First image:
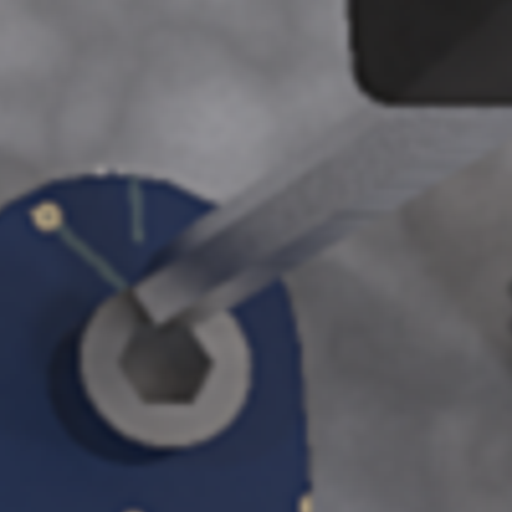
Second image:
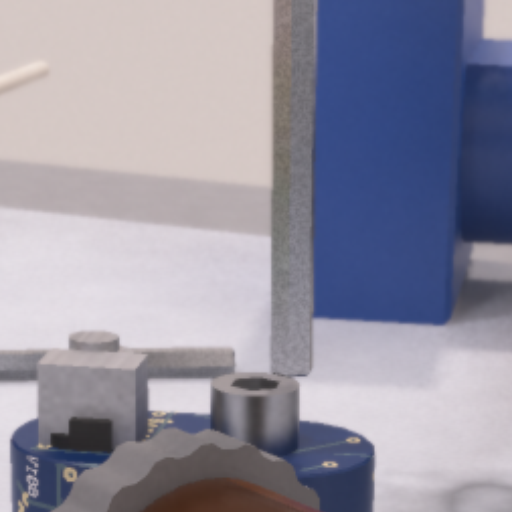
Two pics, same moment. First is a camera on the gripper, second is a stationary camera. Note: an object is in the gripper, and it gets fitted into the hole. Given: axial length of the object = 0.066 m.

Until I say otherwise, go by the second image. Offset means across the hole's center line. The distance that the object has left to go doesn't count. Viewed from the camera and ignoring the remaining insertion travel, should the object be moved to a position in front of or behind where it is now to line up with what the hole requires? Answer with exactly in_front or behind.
behind

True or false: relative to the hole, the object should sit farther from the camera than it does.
True

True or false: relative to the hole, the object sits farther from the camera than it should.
False

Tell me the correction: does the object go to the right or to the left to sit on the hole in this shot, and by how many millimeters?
To the left, 3 millimeters
